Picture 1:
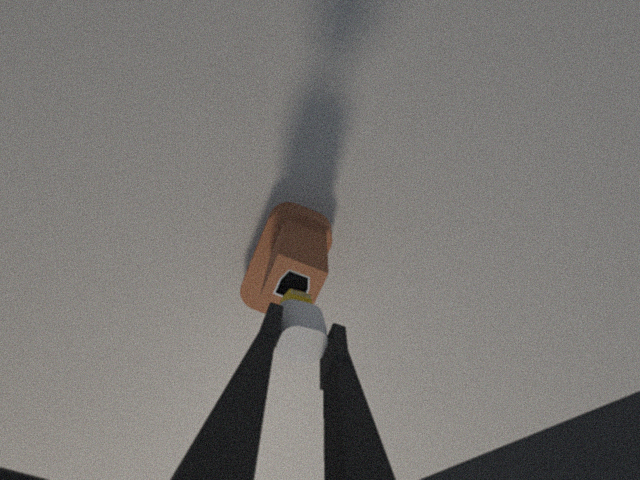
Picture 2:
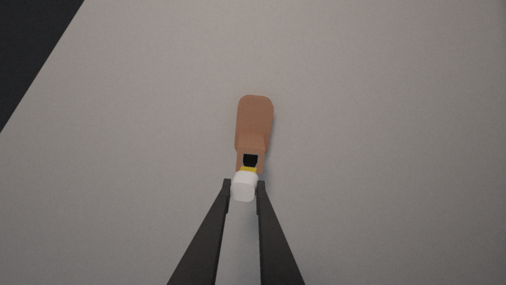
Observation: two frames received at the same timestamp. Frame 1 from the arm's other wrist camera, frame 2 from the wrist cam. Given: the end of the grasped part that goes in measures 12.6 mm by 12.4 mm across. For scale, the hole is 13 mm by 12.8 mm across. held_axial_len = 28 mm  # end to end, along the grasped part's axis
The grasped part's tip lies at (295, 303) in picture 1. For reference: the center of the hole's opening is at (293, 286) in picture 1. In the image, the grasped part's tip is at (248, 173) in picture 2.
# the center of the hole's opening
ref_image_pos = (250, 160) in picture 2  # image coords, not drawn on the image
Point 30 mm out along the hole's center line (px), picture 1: (289, 320)
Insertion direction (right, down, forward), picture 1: [0.00, -0.35, 0.94]
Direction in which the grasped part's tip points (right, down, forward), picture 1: [-0.14, -0.40, 0.91]
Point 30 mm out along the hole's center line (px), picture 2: (249, 177)
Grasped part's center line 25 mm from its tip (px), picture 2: (243, 189)
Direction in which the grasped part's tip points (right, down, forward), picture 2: [0.14, -0.33, 0.93]
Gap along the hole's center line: 19.8 mm
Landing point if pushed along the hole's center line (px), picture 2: (248, 163)
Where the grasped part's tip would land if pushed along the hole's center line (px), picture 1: (297, 282)

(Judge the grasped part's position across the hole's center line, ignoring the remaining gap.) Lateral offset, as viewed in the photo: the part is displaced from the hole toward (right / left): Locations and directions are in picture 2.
Left

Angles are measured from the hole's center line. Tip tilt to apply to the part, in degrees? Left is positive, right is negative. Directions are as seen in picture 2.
+8°

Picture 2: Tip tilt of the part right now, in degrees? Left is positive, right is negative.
-8°

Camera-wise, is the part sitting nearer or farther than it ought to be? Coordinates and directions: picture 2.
farther

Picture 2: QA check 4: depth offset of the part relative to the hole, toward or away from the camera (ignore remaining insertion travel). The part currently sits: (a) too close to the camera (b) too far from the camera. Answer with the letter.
b

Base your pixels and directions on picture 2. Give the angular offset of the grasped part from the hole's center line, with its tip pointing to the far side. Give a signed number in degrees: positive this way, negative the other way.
1
